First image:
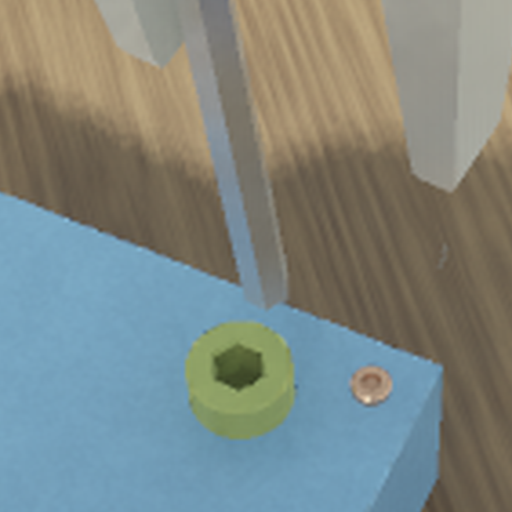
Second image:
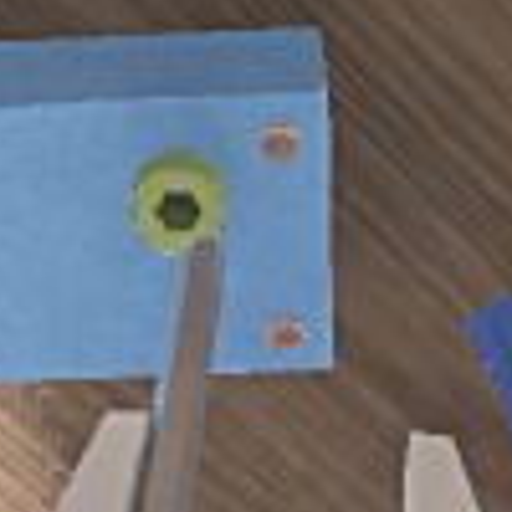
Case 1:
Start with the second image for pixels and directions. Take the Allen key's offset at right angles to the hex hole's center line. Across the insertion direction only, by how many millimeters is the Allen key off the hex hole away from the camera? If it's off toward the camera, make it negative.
-1.5 mm

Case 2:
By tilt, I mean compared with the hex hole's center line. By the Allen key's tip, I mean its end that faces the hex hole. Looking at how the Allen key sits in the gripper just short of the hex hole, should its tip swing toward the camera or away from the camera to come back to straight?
Its tip should swing 2° away from the camera.

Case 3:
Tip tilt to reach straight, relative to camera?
2° away from the camera.

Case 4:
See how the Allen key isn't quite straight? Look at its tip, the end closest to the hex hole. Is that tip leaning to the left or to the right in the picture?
Right

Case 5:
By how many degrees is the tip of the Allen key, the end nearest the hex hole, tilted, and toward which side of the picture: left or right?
3° to the right

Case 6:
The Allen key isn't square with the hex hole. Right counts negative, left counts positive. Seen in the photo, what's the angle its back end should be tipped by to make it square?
-3°

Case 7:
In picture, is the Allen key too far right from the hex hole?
Yes

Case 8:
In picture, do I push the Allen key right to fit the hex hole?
No

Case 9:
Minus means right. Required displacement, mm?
3.2 mm
